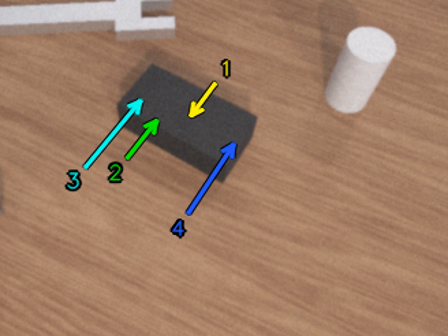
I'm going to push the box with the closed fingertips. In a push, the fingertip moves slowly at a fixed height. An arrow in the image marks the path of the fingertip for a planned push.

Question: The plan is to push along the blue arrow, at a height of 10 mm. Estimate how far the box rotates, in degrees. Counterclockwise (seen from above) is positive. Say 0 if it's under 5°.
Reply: 36
